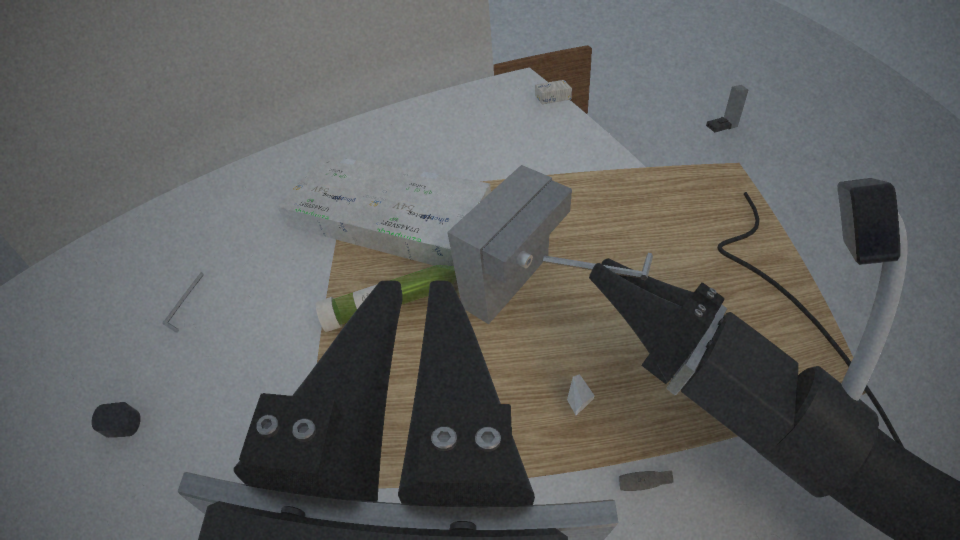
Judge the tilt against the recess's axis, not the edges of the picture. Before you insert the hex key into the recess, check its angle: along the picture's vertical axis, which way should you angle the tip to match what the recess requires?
Up
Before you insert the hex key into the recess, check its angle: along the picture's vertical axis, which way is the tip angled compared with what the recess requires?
Down
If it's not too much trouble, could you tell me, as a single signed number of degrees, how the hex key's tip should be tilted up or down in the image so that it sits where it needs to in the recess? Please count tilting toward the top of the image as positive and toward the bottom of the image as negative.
+17°
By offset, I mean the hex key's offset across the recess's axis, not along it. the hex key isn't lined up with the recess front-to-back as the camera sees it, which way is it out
back, away from the camera
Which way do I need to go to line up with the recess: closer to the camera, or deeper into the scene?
Closer to the camera.
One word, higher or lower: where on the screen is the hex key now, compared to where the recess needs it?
higher
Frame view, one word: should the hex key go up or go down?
down
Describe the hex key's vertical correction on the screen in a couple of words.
Move it down
